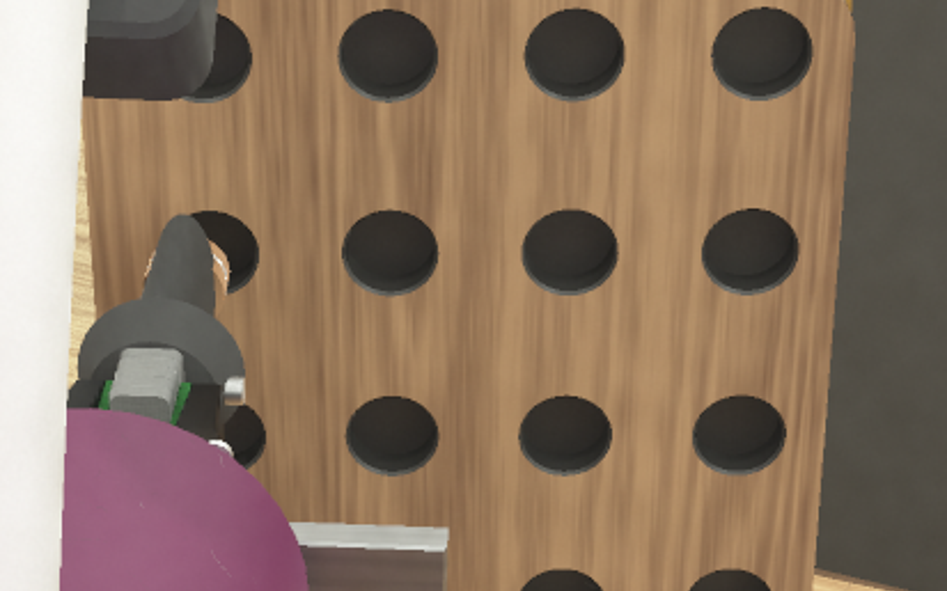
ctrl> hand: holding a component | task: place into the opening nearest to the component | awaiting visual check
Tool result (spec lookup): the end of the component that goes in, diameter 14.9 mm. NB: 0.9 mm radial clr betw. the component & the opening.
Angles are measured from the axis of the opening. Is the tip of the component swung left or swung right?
It's swung right.
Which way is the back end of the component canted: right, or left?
It's canted left.
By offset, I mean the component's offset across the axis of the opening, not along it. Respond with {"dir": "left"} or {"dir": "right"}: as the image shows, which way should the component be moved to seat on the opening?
{"dir": "right"}
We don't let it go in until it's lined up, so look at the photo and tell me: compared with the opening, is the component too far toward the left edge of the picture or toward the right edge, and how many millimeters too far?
Toward the left edge, 3.4 mm
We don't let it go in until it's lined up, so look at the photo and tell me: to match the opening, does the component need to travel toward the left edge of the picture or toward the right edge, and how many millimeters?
Toward the right edge, 3.4 mm
